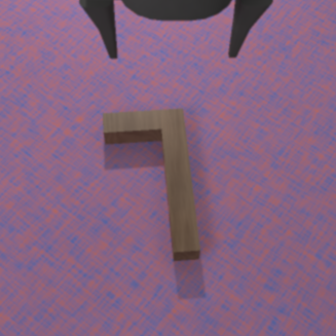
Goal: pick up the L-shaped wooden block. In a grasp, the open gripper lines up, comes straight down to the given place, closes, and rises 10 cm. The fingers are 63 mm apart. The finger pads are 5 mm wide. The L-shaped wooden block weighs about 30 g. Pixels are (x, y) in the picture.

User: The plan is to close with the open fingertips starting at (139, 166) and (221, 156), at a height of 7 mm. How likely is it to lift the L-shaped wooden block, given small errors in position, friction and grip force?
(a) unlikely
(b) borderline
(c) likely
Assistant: c
